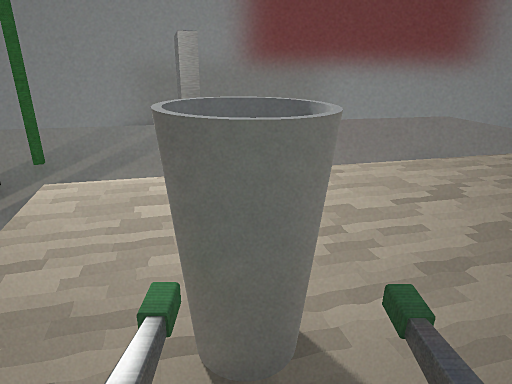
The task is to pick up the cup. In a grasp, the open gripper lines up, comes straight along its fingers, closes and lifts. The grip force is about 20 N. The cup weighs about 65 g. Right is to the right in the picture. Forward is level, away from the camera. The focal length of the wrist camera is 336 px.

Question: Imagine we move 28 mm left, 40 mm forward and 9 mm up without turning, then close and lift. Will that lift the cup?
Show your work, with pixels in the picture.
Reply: Open fingertips: (132, 215) and (286, 216)
Their height above the table: 62 mm
Way in: a finger hits the cup at (296, 243).
Answer: No.

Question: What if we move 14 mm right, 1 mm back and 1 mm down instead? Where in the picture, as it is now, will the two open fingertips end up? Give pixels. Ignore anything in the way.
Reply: (222, 299) and (425, 300)

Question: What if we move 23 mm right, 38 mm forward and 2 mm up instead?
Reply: (253, 233) and (407, 234)

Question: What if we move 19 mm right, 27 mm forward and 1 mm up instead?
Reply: (243, 248) and (407, 249)

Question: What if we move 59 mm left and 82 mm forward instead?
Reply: (104, 197) and (224, 198)

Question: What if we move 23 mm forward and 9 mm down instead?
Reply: (194, 275) and (359, 276)

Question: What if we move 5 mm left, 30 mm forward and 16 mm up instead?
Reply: (182, 211) and (350, 212)

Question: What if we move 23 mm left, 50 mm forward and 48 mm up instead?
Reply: (141, 119) and (301, 121)
